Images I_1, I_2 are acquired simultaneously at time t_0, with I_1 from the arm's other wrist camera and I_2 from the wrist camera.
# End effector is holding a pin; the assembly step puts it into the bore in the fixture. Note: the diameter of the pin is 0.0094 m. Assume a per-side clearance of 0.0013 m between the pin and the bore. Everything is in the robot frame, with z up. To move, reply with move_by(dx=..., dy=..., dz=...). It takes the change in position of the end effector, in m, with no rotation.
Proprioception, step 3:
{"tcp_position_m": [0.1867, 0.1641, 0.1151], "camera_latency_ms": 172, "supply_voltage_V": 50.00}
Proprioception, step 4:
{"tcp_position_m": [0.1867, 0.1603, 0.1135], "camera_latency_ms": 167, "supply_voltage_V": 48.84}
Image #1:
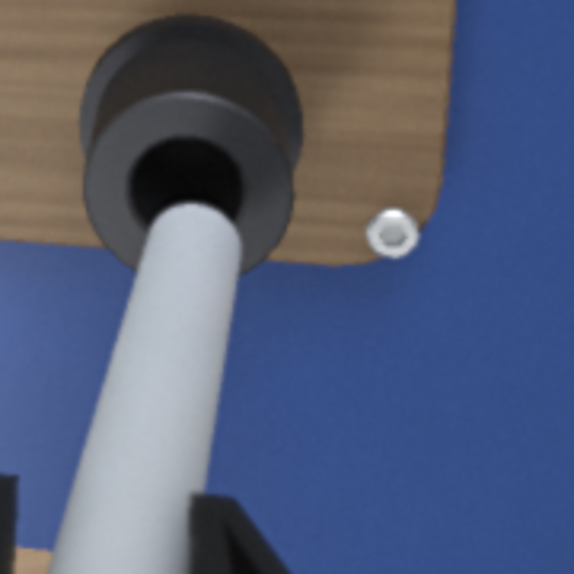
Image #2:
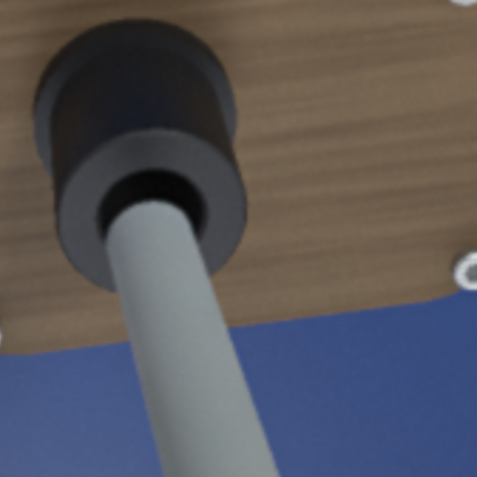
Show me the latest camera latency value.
167 ms
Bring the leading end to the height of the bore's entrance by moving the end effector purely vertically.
move_by(dx=0.0000, dy=0.0000, dz=-0.0068)
